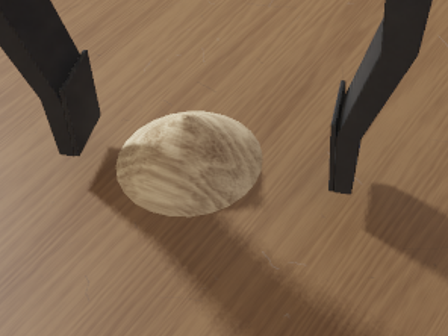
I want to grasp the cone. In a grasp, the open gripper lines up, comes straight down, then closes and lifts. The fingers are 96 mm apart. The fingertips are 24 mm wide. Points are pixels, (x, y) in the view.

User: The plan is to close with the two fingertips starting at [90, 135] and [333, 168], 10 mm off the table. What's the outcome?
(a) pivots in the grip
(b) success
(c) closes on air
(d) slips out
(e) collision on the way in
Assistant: d
